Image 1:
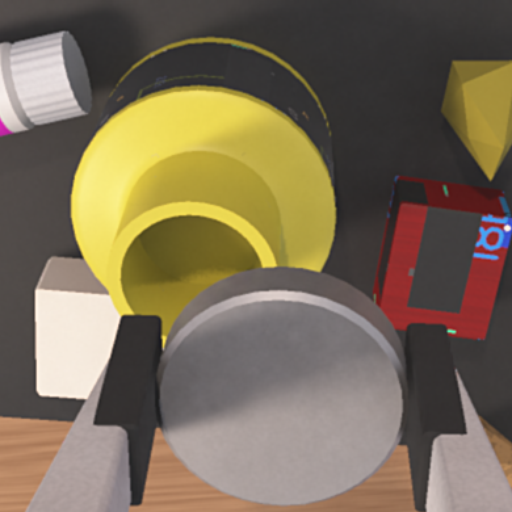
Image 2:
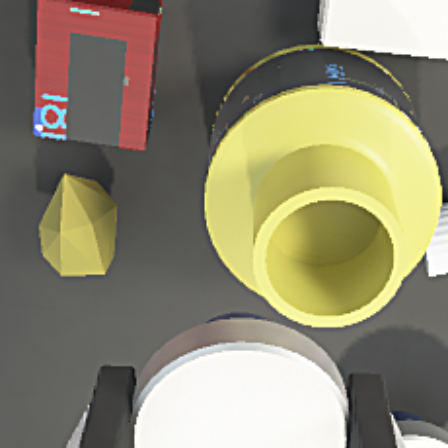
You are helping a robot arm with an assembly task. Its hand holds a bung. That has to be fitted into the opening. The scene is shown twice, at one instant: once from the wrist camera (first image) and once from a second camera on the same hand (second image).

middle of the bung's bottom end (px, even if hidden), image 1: (289, 323)
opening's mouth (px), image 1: (192, 280)
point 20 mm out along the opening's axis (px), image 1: (183, 331)
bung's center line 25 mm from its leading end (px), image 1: (281, 402)
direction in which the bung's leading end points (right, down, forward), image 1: [0.00, -0.48, 0.88]
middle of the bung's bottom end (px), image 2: (239, 359)
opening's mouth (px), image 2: (329, 260)
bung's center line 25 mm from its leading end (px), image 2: (241, 435)
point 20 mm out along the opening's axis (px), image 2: (335, 303)
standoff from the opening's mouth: 30 mm
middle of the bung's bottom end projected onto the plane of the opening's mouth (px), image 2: (241, 289)
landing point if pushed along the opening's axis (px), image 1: (290, 247)

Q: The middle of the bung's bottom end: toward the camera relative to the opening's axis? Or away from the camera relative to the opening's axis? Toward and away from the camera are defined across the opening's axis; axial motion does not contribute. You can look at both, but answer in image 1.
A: toward

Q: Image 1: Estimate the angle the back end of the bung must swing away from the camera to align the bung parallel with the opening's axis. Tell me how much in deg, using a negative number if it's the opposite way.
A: 0

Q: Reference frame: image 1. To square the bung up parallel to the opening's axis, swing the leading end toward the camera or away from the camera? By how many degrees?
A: 0 degrees

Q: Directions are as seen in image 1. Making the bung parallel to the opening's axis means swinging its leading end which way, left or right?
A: left

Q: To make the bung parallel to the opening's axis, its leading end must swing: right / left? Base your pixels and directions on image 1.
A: left

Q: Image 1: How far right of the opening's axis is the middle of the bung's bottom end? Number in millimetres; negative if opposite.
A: +18

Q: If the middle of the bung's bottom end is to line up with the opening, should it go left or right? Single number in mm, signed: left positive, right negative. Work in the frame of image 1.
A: +18

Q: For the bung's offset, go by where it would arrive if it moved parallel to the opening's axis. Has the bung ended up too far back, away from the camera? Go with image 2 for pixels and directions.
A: Yes

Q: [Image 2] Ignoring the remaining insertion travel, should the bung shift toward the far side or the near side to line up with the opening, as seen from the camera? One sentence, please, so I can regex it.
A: It should shift toward the near side.

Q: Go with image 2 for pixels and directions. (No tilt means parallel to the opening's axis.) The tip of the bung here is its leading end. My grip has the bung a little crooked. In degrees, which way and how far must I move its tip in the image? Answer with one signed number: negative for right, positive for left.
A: -2°

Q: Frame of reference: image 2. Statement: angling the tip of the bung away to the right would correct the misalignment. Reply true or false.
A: true
